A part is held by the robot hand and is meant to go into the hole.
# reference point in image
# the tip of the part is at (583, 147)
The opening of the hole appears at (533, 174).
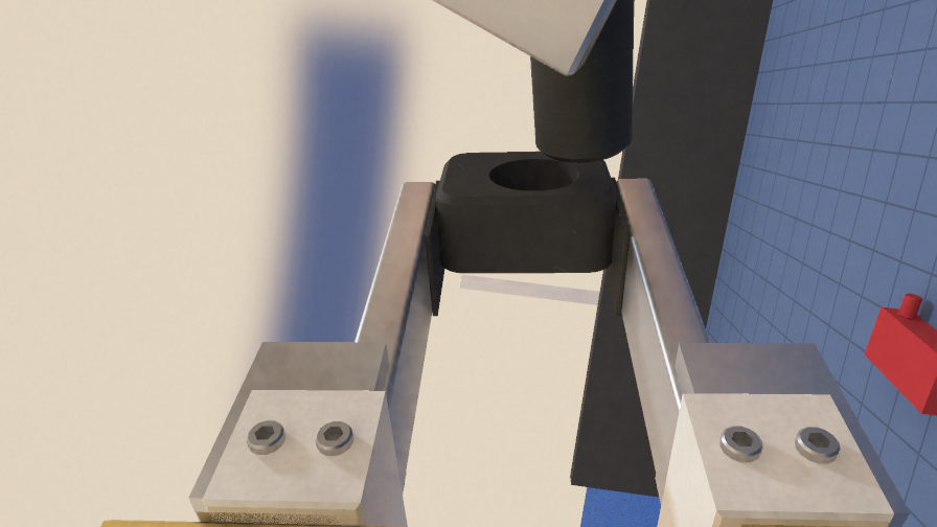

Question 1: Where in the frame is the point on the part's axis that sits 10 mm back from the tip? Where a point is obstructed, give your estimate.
(582, 94)
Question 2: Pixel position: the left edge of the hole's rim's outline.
(489, 173)
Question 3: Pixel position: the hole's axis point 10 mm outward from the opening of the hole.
(534, 125)
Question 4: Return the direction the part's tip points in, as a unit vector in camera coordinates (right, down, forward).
[0.11, 0.85, 0.51]
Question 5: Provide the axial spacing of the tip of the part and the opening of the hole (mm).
7.8 mm
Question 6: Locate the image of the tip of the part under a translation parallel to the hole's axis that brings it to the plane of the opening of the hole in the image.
(581, 185)
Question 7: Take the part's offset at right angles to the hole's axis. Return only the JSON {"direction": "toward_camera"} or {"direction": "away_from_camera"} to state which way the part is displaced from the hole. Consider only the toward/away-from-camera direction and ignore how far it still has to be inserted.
{"direction": "toward_camera"}
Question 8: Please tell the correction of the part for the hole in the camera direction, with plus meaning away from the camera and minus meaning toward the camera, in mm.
+6.2 mm
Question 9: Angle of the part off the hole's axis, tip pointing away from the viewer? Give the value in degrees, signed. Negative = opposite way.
3
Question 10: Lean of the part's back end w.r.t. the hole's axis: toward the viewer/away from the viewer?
Toward
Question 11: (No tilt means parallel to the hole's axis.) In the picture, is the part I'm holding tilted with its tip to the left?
No
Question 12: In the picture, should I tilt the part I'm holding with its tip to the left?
Yes
